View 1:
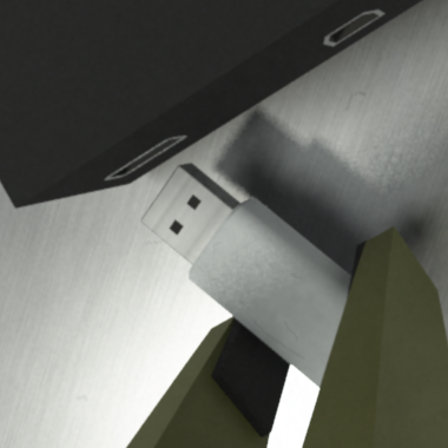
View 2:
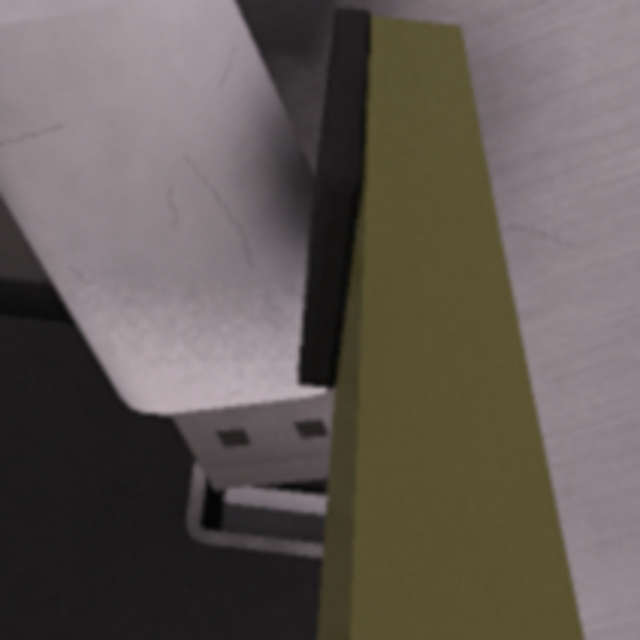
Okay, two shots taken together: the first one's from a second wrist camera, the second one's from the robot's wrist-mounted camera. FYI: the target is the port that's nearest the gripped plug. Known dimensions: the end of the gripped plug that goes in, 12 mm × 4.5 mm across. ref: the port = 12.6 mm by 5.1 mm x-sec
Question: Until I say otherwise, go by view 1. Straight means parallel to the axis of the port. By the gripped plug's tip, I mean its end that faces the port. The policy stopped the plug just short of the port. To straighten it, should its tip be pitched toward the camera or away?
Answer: Its tip should be pitched toward the camera.
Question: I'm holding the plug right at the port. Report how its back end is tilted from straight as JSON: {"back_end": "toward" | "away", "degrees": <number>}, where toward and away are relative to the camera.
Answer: {"back_end": "toward", "degrees": 11}
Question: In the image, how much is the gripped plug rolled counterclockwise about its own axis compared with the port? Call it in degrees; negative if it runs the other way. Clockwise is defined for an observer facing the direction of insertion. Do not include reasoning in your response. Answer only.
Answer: 0
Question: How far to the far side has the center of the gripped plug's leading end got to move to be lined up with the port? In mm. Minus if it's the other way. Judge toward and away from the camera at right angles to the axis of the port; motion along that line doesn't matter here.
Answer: 0.0
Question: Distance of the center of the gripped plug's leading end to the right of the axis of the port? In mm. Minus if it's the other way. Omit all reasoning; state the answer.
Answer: 0.0
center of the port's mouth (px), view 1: (146, 157)
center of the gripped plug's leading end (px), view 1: (165, 191)
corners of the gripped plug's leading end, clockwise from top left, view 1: (178, 164), (191, 161), (152, 217), (139, 221)
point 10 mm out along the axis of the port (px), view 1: (175, 210)
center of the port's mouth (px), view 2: (294, 507)
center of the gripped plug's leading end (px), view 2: (302, 452)
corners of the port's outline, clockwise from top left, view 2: (207, 462), (387, 484), (383, 552), (198, 530)
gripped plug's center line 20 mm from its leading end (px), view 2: (204, 266)
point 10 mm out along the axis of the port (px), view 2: (306, 422)
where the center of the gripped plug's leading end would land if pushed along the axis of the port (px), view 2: (294, 506)
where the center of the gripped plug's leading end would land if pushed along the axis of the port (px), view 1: (146, 157)
